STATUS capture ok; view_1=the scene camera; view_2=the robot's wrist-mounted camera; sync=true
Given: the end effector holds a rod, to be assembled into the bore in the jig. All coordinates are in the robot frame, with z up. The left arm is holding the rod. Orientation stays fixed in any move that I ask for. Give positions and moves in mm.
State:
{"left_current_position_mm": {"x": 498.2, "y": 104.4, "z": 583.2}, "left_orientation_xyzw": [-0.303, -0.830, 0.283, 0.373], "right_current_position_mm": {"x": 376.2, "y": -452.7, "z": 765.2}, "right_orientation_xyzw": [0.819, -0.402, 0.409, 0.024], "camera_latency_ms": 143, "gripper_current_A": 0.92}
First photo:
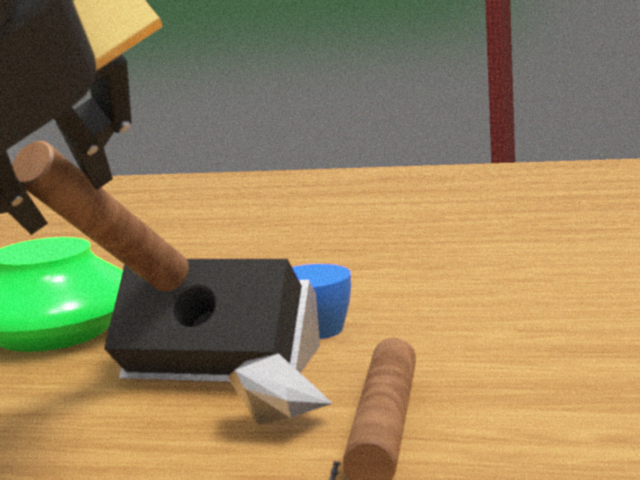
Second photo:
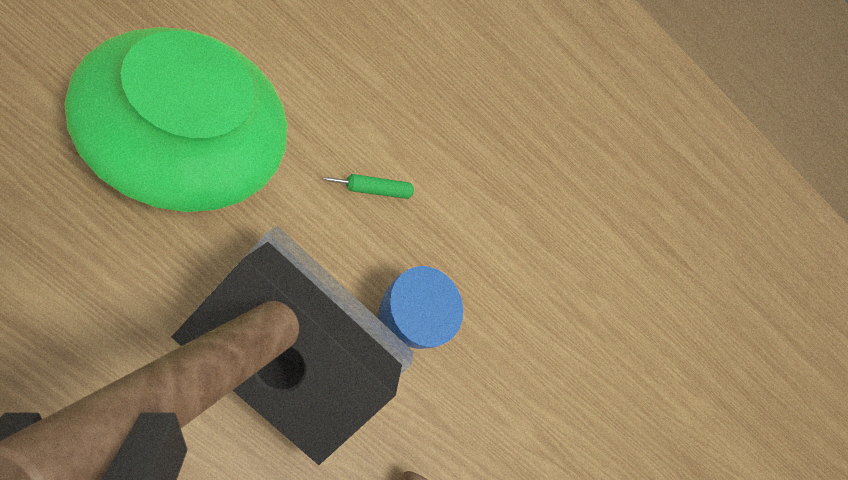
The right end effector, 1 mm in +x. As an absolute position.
{"x": 377.2, "y": -452.7, "z": 765.2}
